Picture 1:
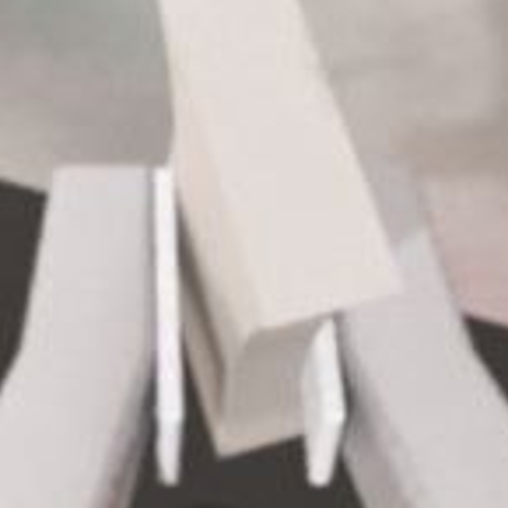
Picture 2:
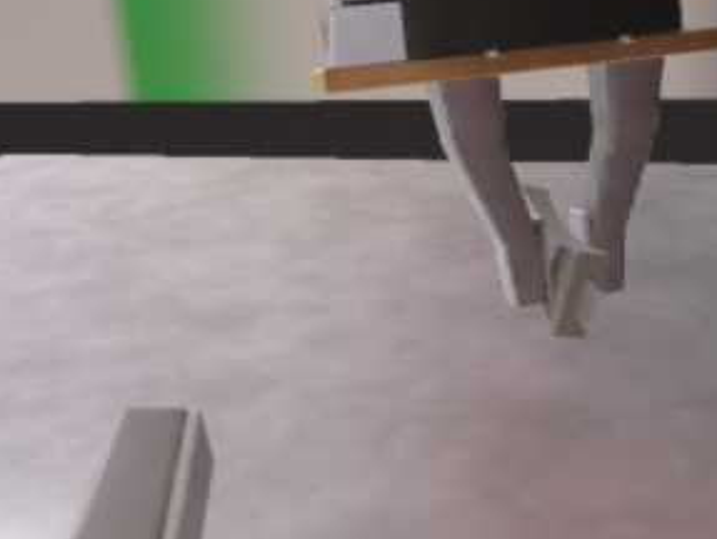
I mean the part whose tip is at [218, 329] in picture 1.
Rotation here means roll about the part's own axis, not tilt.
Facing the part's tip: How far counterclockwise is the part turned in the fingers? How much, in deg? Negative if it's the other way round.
-15
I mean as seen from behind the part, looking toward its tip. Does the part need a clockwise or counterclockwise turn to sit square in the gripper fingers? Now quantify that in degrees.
15 degrees clockwise
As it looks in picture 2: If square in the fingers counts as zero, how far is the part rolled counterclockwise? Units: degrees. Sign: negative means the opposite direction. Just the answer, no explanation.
-15
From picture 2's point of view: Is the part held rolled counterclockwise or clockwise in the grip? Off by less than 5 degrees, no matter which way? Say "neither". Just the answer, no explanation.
clockwise
